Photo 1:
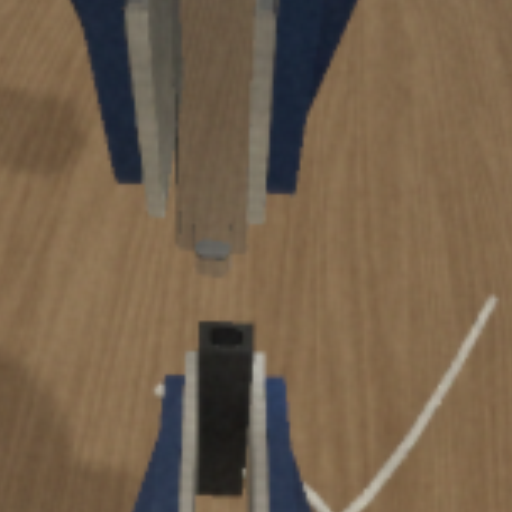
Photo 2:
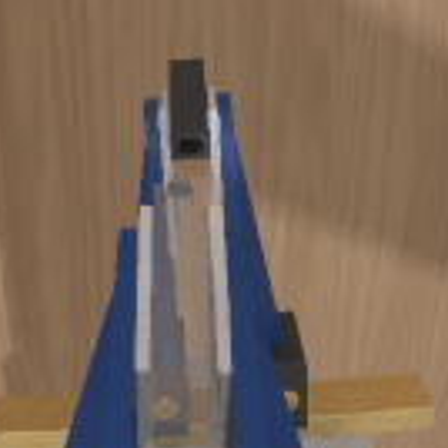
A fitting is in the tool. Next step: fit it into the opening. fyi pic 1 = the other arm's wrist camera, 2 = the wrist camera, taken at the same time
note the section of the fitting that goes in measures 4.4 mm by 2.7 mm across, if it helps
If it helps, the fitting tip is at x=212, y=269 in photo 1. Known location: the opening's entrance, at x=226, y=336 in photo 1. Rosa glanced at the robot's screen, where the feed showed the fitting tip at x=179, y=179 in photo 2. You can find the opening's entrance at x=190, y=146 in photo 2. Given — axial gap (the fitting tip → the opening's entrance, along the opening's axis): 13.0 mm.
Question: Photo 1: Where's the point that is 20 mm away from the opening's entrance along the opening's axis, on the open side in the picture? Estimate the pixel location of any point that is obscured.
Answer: x=230, y=229
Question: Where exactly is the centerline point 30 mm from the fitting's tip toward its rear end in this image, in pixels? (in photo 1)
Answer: x=216, y=68
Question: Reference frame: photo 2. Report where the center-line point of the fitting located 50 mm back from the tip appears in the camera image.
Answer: x=183, y=366
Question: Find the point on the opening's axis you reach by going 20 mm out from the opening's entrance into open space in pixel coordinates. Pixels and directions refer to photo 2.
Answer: x=192, y=199
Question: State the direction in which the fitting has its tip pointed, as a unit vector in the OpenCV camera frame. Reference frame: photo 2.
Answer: [0.00, -0.48, 0.88]
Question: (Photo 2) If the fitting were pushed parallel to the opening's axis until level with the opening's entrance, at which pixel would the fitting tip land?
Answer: x=178, y=146
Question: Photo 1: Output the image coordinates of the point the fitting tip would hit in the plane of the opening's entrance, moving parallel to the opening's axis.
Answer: x=210, y=335
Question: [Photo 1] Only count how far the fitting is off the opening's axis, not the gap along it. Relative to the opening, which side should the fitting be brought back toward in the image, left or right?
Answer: Right
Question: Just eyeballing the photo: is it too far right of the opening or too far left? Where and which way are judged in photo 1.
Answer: It's too far left.
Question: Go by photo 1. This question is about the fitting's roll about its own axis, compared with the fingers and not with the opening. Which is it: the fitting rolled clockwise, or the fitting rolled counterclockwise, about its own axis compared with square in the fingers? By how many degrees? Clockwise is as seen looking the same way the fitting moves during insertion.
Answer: Can't tell exactly from this view: probably between 10.0° clockwise and 21.0° counterclockwise. I'd look again from closer, or from another side.
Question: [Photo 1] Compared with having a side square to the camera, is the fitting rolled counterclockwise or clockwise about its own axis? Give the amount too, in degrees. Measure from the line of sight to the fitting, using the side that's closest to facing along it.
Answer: Unclear from this view: probably between 18.0° clockwise and 14.0° counterclockwise. A closer look or another angle would help.
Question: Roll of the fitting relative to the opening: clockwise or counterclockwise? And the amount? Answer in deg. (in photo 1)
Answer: Unclear from this view: probably between 25.0° clockwise and 6.0° counterclockwise. I'd look again from closer, or from another side.
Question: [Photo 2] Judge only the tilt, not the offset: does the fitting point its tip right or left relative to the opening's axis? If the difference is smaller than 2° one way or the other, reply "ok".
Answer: ok
